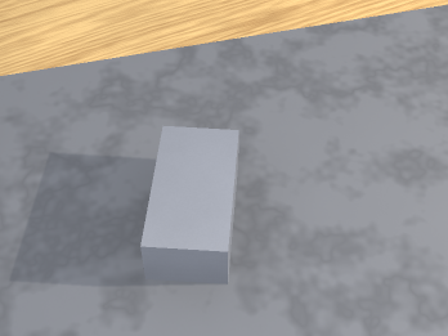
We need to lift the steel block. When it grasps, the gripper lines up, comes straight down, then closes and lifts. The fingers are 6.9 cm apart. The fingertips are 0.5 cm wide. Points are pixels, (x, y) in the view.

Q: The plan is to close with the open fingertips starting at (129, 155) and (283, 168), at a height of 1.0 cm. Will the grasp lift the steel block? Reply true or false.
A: true
